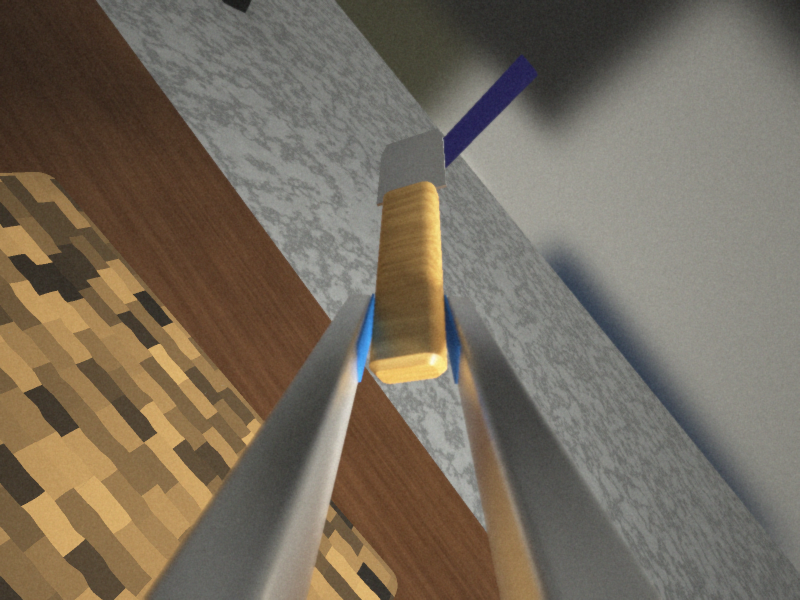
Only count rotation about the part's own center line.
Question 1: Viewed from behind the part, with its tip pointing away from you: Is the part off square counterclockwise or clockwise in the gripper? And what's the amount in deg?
Counterclockwise, 20°

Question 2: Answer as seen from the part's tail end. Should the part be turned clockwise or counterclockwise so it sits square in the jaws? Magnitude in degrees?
Clockwise, 20°

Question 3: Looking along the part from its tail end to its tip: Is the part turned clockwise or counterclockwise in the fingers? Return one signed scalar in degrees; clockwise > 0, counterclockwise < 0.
-20

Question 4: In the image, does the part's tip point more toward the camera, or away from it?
Away
